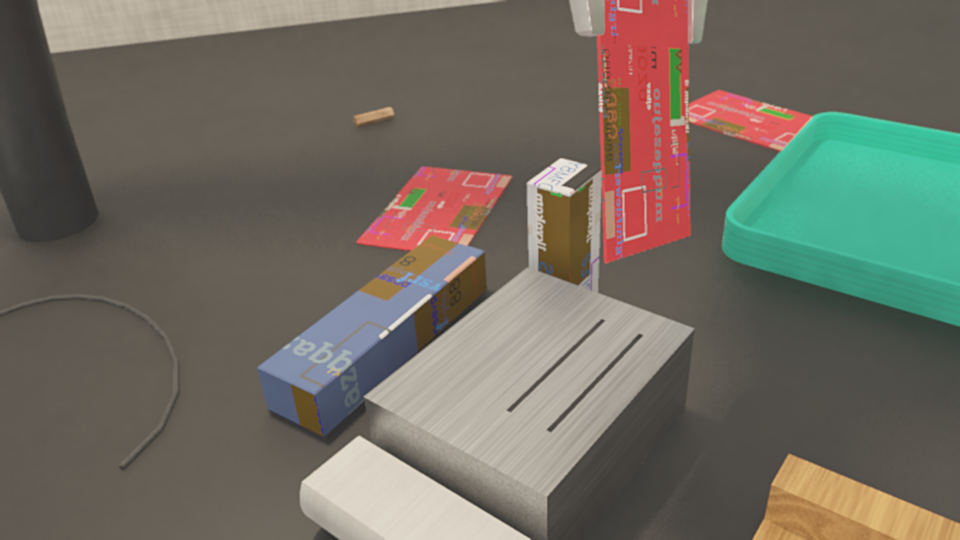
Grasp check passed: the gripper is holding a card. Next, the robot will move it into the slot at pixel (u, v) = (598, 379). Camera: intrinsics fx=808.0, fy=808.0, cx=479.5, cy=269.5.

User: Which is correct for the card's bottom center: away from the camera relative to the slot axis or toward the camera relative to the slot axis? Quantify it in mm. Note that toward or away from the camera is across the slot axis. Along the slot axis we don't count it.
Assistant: 24.4 mm away
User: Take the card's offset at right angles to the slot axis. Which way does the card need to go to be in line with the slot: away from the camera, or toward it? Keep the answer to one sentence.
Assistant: It needs to go toward the camera.
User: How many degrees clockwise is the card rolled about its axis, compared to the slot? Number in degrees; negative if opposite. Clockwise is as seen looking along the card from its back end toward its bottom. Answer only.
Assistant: 0
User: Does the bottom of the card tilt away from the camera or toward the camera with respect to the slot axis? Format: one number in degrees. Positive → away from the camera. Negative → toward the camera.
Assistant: -22
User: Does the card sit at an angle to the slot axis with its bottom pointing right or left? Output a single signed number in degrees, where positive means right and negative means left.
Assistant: 5
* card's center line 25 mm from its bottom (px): [649, 166]
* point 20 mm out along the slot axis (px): [600, 327]
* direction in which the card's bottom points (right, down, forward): [0.06, 0.98, 0.18]
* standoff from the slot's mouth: 33.4 mm
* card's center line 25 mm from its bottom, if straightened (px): [656, 175]
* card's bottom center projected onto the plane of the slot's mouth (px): [644, 334]
